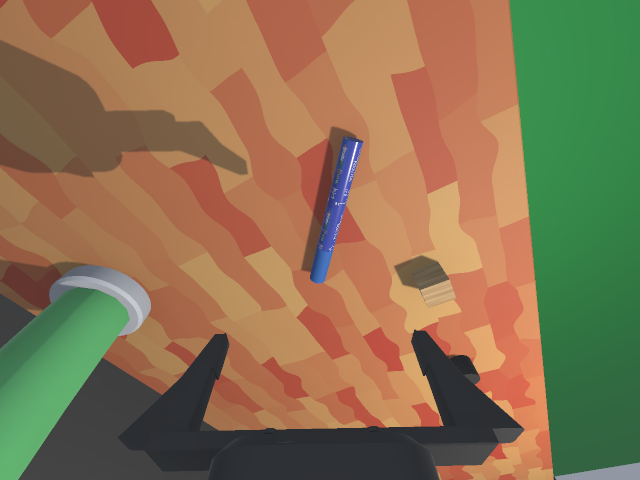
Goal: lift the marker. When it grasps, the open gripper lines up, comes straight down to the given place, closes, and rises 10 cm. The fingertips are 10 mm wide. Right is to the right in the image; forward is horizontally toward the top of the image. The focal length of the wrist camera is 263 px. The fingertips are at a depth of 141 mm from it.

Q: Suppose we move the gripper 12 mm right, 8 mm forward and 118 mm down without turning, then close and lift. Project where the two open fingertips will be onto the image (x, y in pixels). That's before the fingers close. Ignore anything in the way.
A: (277, 220) and (387, 218)

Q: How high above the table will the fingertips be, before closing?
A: 7 mm

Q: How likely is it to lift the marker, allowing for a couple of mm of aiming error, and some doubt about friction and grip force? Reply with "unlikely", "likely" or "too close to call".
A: too close to call

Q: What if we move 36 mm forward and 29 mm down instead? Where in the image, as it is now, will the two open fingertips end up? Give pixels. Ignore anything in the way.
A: (230, 252) and (408, 249)

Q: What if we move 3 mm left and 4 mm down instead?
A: (224, 332) and (404, 329)

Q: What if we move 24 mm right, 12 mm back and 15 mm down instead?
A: (278, 330) and (440, 327)

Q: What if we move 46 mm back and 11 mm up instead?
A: (237, 404) and (403, 400)
